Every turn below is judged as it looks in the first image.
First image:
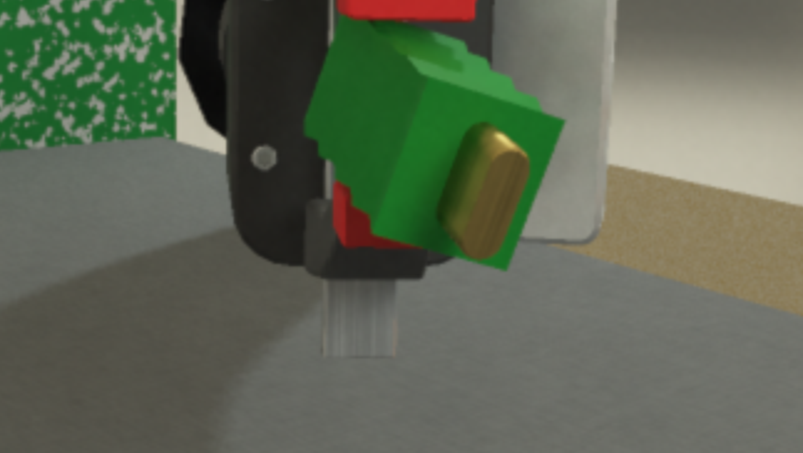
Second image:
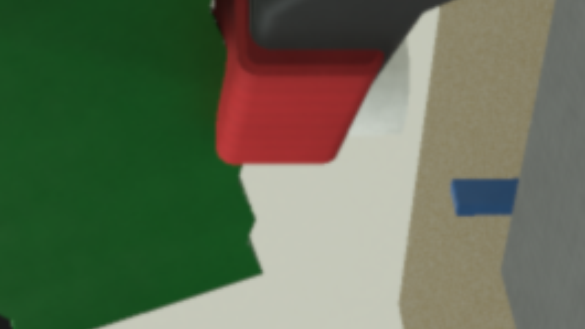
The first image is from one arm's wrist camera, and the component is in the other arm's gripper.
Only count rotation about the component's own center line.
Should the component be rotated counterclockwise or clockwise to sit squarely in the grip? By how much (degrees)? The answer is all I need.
counterclockwise, 16°
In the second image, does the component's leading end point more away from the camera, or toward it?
away
